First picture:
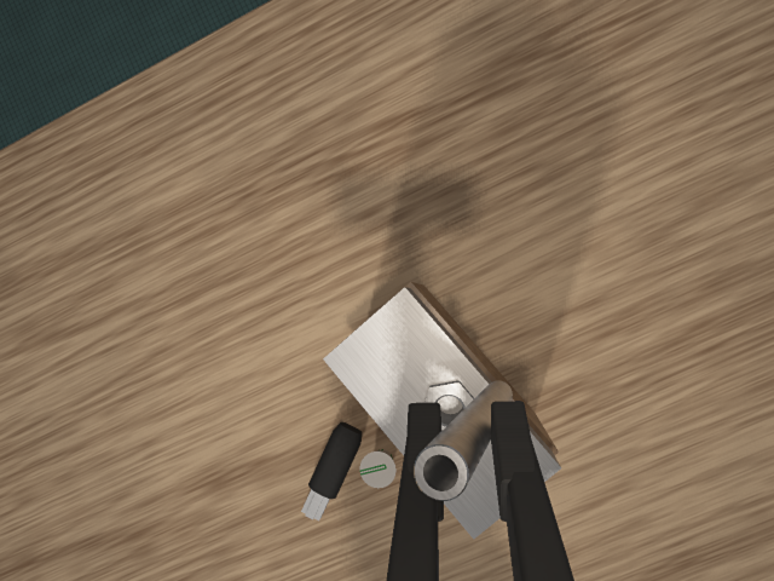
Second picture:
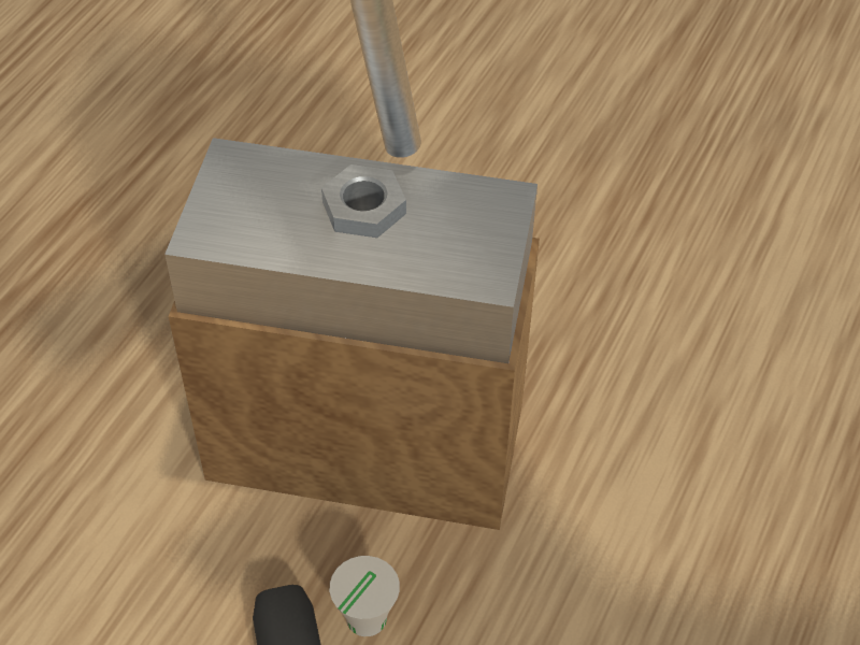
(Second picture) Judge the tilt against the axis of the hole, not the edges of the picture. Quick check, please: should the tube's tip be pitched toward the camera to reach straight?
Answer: Yes
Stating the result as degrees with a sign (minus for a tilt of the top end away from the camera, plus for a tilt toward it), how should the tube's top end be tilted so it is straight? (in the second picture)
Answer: -3°
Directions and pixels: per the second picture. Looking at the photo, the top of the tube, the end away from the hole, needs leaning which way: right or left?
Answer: right
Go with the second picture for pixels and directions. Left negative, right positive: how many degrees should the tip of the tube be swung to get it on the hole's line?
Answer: -8°
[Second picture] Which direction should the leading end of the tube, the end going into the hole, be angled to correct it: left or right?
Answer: left
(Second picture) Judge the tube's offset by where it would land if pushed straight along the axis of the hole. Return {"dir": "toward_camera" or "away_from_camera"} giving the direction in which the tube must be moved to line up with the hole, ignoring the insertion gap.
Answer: {"dir": "toward_camera"}
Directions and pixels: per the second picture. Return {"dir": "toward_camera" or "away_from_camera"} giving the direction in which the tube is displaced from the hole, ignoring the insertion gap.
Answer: {"dir": "away_from_camera"}
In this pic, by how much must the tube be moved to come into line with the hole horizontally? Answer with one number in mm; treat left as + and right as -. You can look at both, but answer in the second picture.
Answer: +11 mm
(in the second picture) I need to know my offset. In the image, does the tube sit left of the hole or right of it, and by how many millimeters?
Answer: Right of it, 11 mm
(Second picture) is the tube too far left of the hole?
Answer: no
